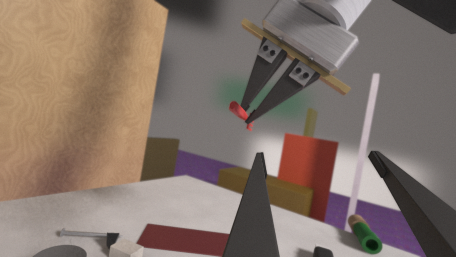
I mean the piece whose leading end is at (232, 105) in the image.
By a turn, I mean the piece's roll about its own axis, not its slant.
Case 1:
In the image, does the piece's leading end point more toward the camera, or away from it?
Toward
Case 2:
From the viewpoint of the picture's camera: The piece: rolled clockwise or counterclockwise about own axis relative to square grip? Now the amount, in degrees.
24.6° counterclockwise
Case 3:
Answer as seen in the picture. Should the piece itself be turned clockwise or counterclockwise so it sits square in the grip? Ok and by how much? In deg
24.6° clockwise
